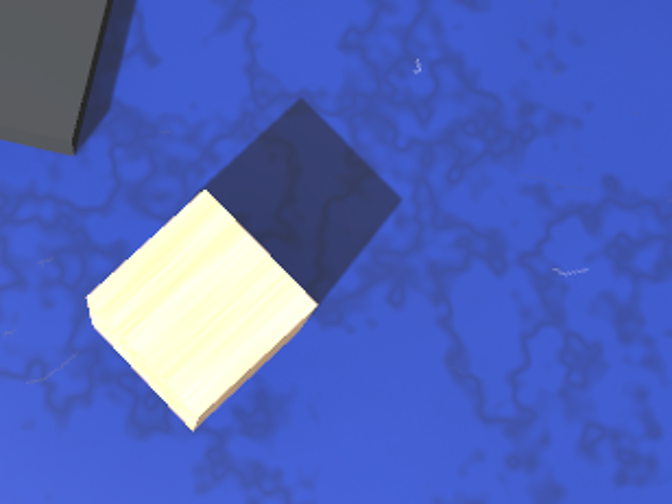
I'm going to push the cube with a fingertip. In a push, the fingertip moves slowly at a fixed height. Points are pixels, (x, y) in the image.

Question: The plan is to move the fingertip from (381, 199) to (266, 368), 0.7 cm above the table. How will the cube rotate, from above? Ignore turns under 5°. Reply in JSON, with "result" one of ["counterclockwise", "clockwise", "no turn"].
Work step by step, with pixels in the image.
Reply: In the image, it goes mostly down.
The center of mass is at (198, 315). Projected to the push's height, it's at (196, 323).
The push's line passes right of the center of mass.
Pushing down, right of the center of mass, turns it clockwise.
Answer: {"result": "clockwise"}
